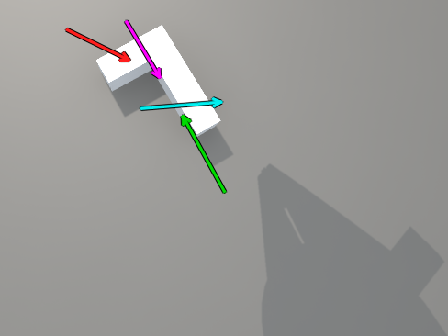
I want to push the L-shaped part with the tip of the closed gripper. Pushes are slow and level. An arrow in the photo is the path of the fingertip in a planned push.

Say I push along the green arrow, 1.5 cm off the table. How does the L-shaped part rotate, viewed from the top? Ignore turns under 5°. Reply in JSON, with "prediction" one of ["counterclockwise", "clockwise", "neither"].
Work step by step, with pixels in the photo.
The push goes from (224, 191) to (182, 116).
In the photo, it goes mostly up.
The center of mass is at (161, 77).
The push's line passes through the center of mass.
Pushing up, through the center of mass, slides it with almost no turn.
Answer: {"prediction": "neither"}
